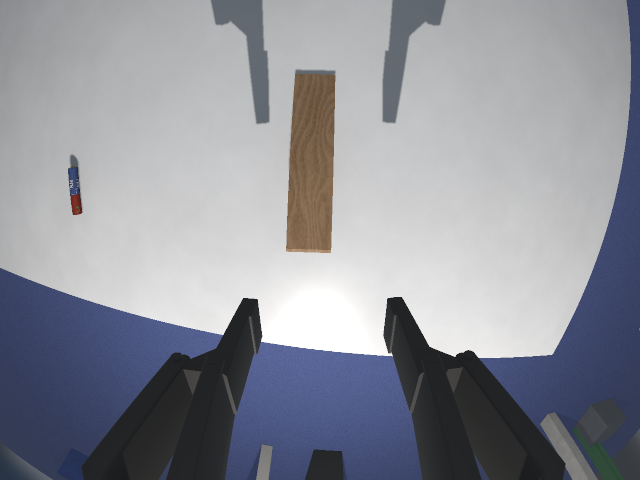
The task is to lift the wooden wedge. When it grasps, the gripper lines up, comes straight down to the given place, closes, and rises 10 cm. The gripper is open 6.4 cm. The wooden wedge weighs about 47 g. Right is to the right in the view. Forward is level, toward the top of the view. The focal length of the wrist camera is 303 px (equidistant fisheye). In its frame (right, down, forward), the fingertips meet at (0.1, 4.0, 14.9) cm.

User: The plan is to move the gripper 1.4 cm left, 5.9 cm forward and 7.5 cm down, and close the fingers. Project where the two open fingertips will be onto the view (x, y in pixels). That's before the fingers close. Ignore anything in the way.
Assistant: (255, 180) and (349, 179)

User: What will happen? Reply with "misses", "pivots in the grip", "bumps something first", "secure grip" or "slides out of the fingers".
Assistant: secure grip

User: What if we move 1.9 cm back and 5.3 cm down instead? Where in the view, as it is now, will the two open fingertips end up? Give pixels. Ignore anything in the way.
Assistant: (276, 297) and (368, 296)

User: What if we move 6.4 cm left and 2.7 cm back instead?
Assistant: (164, 347) and (265, 356)

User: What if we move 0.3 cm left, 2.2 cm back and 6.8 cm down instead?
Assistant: (275, 291) and (362, 291)

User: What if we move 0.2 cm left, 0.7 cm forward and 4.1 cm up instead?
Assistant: (236, 360) and (400, 359)

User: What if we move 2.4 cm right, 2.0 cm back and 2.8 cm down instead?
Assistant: (309, 320) and (411, 317)

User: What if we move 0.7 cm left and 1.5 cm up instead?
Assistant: (240, 334) and (376, 335)

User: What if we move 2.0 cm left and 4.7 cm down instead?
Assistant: (243, 277) and (341, 277)

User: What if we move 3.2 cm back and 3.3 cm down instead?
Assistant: (273, 330) and (370, 329)
